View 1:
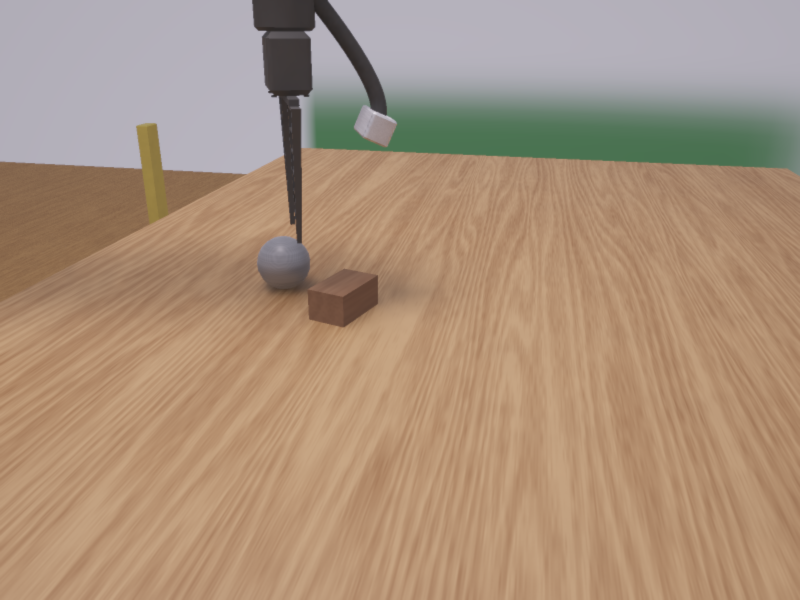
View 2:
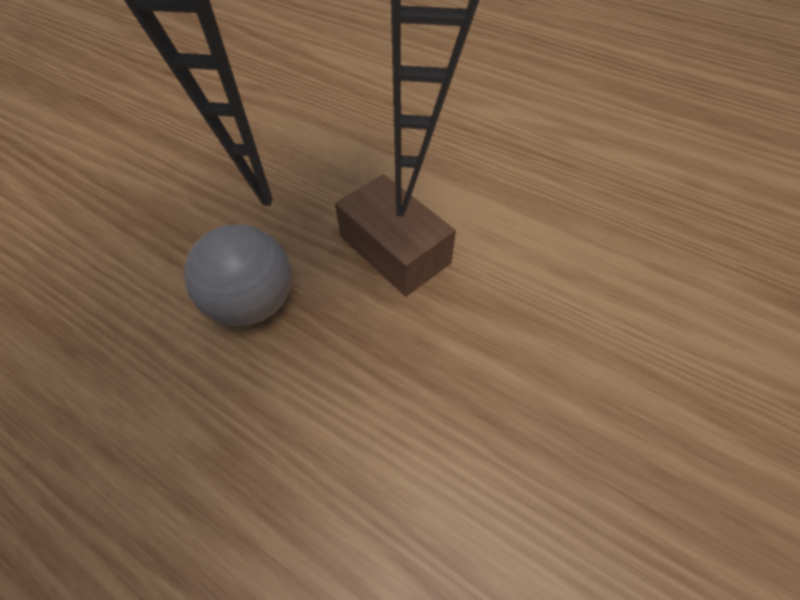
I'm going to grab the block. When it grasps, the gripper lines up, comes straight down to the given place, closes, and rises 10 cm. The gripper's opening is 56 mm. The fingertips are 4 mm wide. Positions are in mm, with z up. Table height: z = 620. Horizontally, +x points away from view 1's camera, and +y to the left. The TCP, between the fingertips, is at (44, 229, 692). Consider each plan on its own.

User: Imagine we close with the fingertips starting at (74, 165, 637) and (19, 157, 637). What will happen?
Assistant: It slips out as the fingers close.

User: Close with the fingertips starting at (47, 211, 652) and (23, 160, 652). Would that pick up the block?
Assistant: No

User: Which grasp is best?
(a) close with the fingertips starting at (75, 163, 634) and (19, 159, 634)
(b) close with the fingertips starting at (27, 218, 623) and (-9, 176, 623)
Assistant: (b)

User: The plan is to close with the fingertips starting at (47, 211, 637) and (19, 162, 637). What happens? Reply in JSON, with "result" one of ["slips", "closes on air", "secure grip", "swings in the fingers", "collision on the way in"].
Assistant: {"result": "secure grip"}

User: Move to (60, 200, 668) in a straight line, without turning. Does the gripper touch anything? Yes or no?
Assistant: No

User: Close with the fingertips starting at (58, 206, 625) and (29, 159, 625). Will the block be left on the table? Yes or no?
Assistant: No
